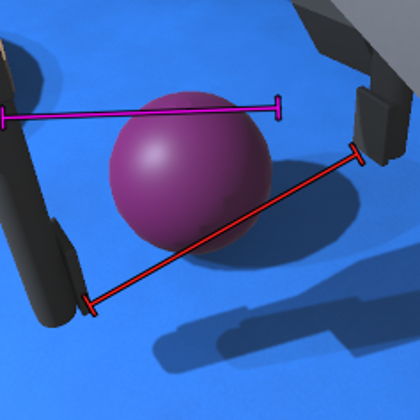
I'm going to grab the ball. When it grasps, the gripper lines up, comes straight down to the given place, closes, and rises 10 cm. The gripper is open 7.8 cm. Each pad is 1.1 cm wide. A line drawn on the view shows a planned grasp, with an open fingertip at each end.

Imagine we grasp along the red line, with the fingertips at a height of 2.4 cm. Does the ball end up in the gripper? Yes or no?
No
